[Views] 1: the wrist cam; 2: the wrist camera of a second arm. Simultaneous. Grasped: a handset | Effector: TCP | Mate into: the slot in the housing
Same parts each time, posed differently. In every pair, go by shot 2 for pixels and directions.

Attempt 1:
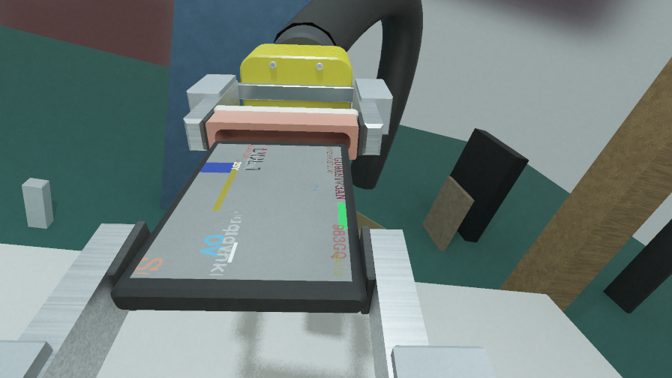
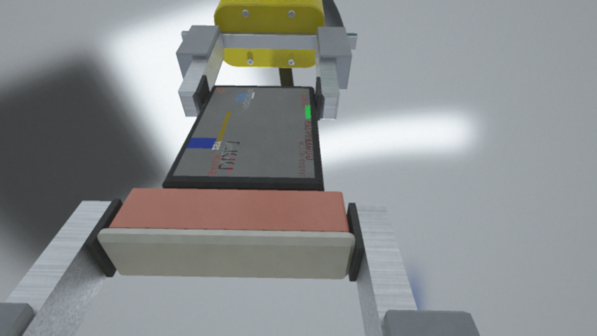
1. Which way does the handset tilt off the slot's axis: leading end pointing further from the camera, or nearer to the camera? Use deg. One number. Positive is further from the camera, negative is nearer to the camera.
0
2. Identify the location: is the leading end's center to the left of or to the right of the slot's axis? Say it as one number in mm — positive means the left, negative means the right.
0.0
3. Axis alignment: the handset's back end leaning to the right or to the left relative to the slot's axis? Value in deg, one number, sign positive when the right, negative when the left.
0
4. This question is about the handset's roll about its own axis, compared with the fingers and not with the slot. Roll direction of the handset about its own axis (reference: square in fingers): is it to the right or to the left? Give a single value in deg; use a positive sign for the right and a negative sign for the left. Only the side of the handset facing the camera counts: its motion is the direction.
0
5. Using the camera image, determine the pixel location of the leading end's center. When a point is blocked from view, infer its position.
(242,192)
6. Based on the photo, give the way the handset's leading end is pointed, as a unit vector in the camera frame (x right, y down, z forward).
[-0.01, 0.64, -0.77]

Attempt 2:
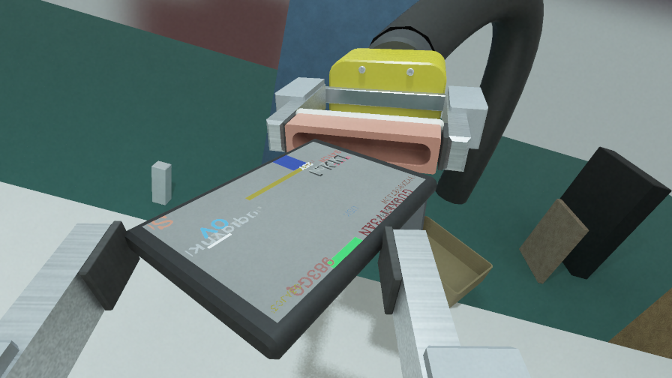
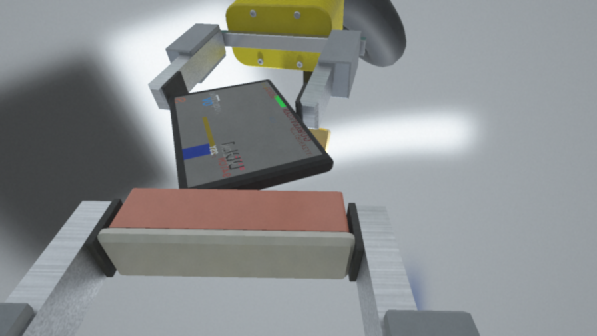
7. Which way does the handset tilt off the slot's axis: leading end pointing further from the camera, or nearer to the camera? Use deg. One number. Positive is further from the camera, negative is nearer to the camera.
-5
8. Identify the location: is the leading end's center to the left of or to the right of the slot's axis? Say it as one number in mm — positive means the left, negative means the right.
-7.6
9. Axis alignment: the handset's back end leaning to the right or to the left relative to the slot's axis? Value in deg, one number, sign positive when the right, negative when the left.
-20
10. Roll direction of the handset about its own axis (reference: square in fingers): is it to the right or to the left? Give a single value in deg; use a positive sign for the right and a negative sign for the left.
0
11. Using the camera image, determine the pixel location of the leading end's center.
(263,184)
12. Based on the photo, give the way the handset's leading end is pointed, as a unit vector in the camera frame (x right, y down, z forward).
[0.35, 0.59, -0.73]
